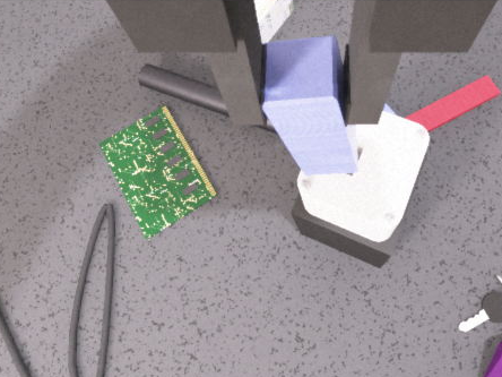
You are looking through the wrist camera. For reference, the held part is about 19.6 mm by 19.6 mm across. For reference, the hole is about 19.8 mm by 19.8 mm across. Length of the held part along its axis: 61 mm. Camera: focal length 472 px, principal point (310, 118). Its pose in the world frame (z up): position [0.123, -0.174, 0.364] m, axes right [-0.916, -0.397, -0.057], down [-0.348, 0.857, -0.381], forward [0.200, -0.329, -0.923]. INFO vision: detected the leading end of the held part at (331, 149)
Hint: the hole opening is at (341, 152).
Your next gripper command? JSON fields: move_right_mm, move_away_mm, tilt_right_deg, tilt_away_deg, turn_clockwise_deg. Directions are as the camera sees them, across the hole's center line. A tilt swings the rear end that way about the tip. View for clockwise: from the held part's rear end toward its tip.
{"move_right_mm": 4.4, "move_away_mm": 21.0, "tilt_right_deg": 7, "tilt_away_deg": -2, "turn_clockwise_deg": 24}
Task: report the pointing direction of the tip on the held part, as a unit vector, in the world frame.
[-0.13, -0.02, -0.99]
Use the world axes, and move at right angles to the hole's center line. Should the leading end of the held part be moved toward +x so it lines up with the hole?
Yes
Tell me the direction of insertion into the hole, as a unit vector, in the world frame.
[0.00, 0.00, -1.00]
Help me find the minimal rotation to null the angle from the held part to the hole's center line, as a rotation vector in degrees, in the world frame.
[1, -7, 0]
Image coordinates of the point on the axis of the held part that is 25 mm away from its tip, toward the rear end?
(320, 123)
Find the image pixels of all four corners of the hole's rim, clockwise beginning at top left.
(331, 129), (366, 142), (352, 176), (316, 162)
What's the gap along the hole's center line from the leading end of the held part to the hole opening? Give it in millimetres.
66.3 mm
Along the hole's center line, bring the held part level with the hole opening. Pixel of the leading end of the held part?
(333, 191)
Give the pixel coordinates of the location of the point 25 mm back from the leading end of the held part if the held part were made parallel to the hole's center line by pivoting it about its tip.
(330, 125)
